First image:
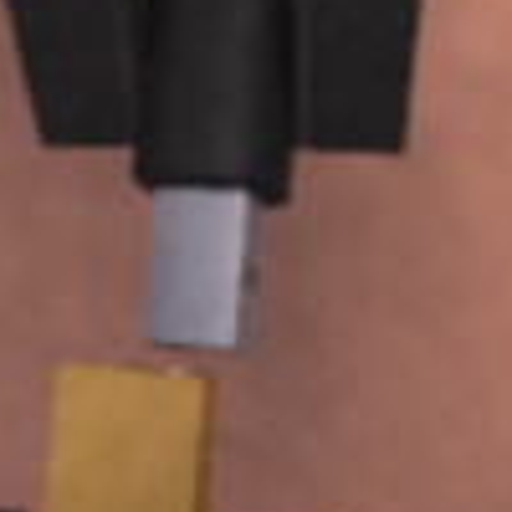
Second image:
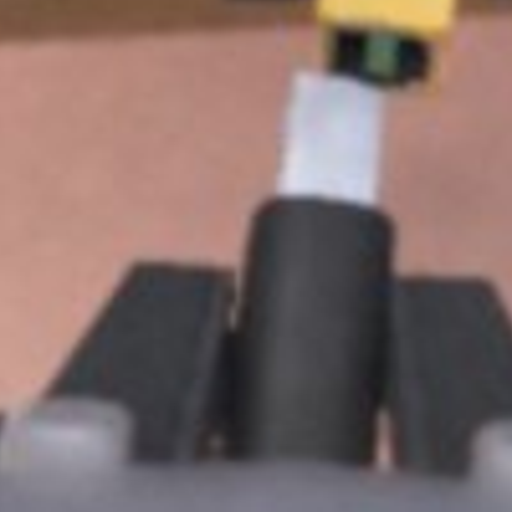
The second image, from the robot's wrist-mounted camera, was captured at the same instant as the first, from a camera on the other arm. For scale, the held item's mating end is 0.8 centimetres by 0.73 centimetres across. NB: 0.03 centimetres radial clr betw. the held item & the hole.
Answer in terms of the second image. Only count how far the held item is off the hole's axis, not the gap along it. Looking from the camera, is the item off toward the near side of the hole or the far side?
Far side
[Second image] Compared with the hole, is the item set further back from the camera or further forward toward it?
Further back
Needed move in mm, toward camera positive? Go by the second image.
4.1 mm
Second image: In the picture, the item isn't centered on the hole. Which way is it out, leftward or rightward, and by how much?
Leftward, 3.5 mm
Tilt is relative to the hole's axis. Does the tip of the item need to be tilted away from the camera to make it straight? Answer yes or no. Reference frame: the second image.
yes
